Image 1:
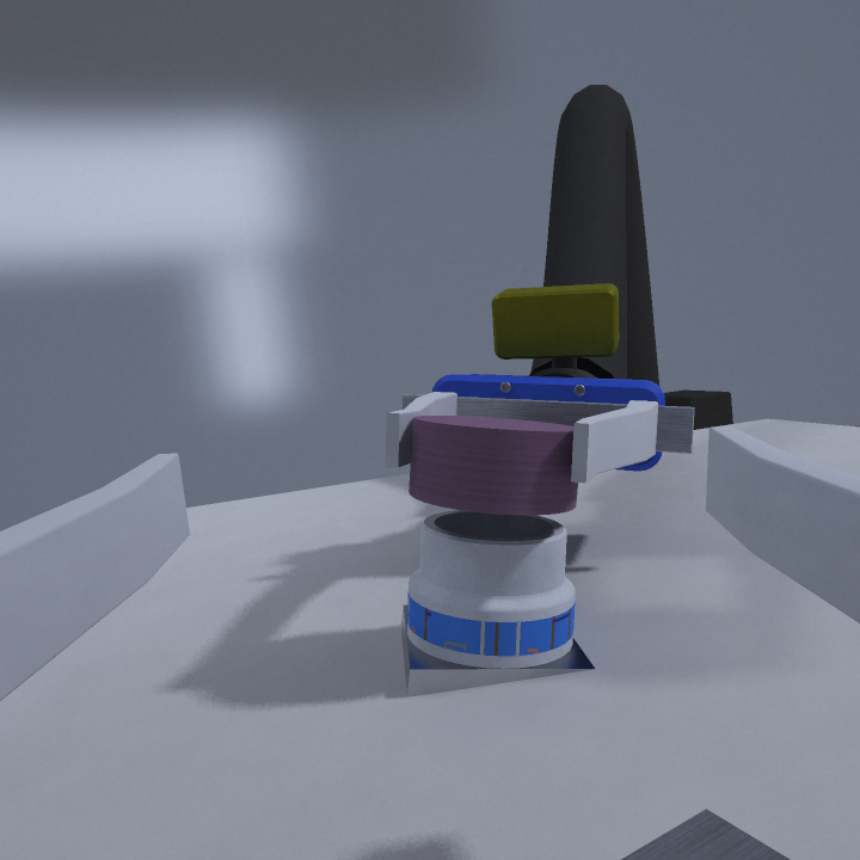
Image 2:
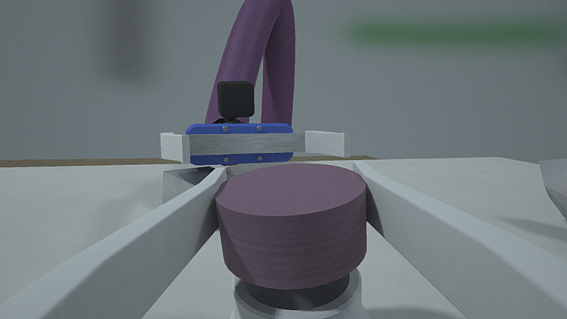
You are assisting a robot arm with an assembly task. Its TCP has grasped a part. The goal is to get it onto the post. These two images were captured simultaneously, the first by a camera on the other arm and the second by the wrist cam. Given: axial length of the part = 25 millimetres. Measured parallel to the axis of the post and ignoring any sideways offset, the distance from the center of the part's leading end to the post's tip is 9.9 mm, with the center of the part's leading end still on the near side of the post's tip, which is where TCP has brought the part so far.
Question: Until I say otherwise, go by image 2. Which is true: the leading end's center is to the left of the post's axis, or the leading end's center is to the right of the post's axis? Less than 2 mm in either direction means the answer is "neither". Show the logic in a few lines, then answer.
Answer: Leading end at [294, 244], post at [296, 274]
Gap along the axis ≈ 9.9 mm
Pushed straight on, it lands at [295, 266]
Its miss has a component of 0.3 px left
Scale that way ≈ 2.52 px/mm
Offset = 0.3 / 2.52 = 0.1 mm
=> neither
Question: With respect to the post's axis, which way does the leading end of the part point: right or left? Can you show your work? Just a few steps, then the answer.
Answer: Leading end at [294, 244]
20 mm back along its center line: [290, 197]
If it were straight, that would be at [292, 197]
The difference has a component of 1.5 px left
At about 2.62 px/mm, that's 1.5 / 2.62 = 0.6 mm
Its rear end leans asin(0.6 / 20) = 2° that way, so its leading end points right
=> right
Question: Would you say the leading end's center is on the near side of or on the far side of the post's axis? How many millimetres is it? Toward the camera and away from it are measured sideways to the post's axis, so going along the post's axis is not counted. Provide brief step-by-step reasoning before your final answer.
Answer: Image 2: leading end at [294, 244], post at [296, 274]
Image 1: leading end at [491, 498], post at [493, 523]
Let g be the gap along the axis, d the offset away from image 2's camera, and s the offset to the right in image 2
s ≈ -0.1 mm
In image 2 it looks 11.1 mm out along the axis: 0.84 g + 0.55 d = 11.1
In image 1 it looks 8.6 mm out along the axis: 0.98 g - 0.21 d + 0.05 s = 8.6
Solving: g = 9.9 mm, d = 5.1 mm
=> 5.1 mm to the far side
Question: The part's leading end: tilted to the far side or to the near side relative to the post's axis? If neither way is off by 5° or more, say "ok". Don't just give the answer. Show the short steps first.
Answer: If it were straight, the part would be seen about 62° from end-on
It's seen about 60° from end-on
Its rear end leans 62 - 60 = 2° to the near side, so its leading end points to the far side
=> ok
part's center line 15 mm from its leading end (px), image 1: [494, 453]
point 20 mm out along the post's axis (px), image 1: [495, 466]
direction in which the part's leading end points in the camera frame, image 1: [-0.07, 0.99, 0.08]
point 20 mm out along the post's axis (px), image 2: [293, 226]
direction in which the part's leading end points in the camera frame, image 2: [0.08, 0.96, 0.26]
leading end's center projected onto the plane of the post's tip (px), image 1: [490, 527]
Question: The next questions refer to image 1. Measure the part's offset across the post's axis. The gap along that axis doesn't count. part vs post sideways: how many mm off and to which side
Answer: 1.0 mm, left
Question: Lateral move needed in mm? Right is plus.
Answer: 1.0 mm
